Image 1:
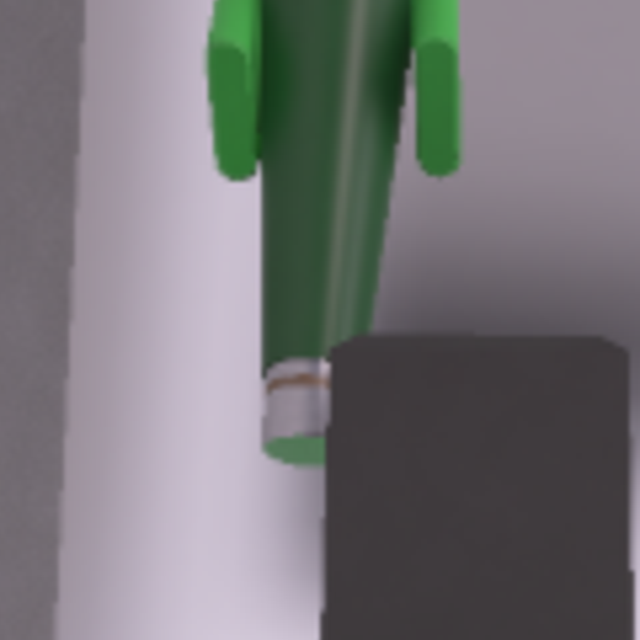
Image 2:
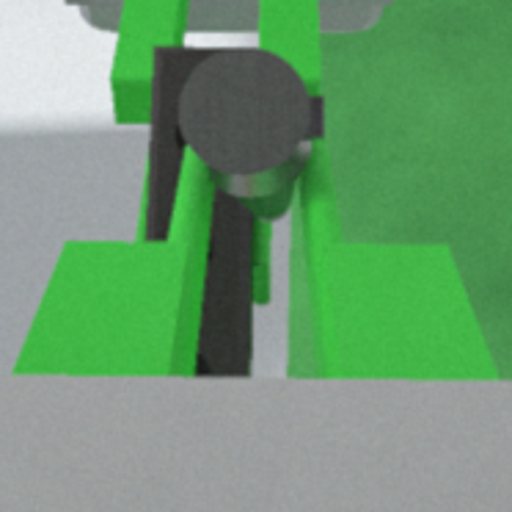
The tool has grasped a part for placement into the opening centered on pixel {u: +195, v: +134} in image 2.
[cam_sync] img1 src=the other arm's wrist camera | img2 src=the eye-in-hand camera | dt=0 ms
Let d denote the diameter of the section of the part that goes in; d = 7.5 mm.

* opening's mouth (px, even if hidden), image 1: (489, 424)
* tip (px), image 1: (307, 451)
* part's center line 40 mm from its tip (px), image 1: (338, 15)
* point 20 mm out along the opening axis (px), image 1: (490, 180)
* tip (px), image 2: (270, 202)
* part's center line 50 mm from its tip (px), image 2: (252, 138)
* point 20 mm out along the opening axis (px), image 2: (185, 107)
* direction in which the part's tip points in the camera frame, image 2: [0.07, 0.33, 0.94]
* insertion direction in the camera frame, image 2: [0.03, 0.33, 0.94]
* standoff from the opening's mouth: 3 mm
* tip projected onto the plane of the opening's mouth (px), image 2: (270, 204)
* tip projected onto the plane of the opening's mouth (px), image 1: (306, 484)
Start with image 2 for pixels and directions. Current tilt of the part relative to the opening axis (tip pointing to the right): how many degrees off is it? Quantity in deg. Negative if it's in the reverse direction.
2
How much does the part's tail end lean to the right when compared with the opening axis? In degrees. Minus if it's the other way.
-2
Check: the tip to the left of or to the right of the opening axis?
right
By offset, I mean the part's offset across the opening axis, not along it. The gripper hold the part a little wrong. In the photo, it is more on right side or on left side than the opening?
Right side
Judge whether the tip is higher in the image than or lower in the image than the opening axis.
lower
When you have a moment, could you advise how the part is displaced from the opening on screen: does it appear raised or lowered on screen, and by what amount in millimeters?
Lowered, 13 mm
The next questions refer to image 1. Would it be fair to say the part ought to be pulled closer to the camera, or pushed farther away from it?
pulled
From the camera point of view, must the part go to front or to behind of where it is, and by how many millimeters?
To front, 14 mm
